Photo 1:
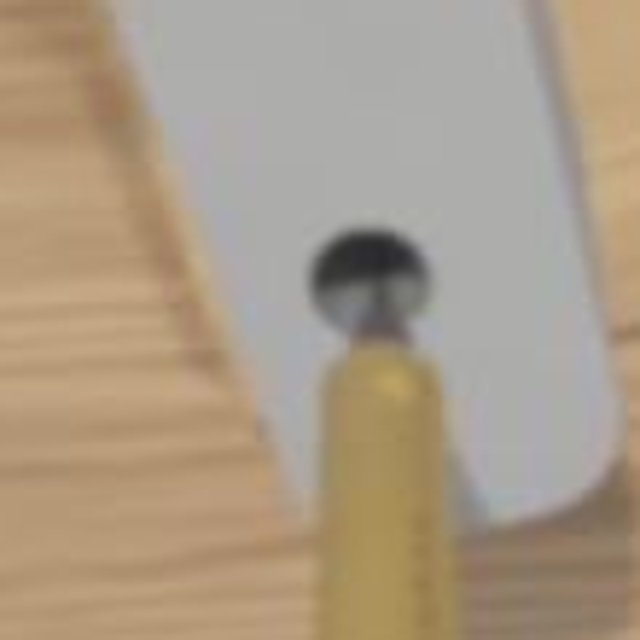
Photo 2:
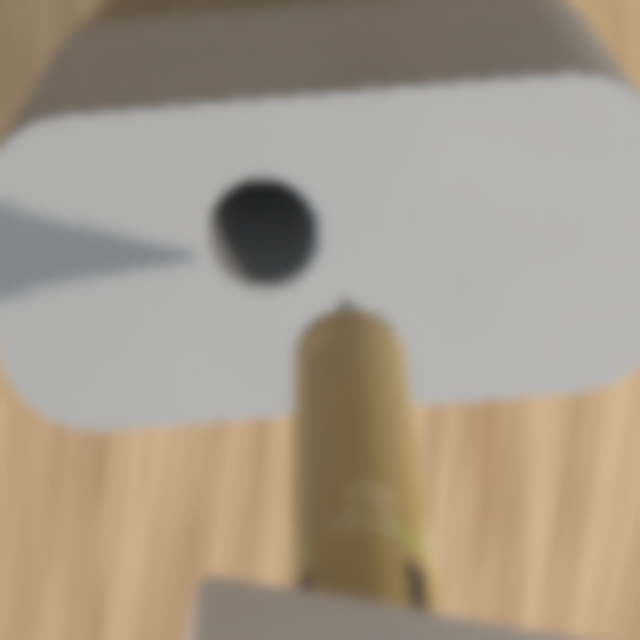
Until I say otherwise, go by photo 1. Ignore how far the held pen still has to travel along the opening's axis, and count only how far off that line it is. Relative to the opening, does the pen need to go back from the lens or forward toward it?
Back from the lens, 8.4 mm.

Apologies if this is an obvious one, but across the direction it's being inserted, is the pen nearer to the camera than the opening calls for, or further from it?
nearer

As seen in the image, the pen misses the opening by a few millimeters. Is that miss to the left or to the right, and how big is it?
To the right, 1.1 mm
